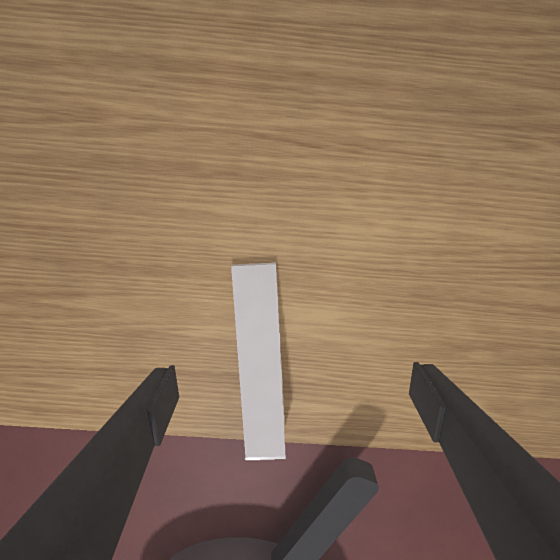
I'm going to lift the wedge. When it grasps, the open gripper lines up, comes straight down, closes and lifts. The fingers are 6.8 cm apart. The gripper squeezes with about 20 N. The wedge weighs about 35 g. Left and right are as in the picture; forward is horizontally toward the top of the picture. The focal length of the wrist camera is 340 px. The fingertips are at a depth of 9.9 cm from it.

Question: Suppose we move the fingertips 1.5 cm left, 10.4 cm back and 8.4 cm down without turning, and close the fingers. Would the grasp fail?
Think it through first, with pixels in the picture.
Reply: Open fingertips: (209, 429) and (316, 428)
Their height above the table: 1.0 cm
Way in: clear.
The fingers overlap it by 1.4 cm from their tips.
Width at the pads: 2.3 cm
Once gripped, the pads press on it head-on.
Weight: about 35 g
Center of mass: (262, 383), 3.4 cm horizontally from the middle of where it's gripped
The pads can hold that.
Answer: No.

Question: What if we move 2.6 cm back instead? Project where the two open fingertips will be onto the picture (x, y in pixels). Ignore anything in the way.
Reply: (186, 446) and (399, 444)

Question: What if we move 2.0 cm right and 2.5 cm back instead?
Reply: (247, 445) and (461, 442)
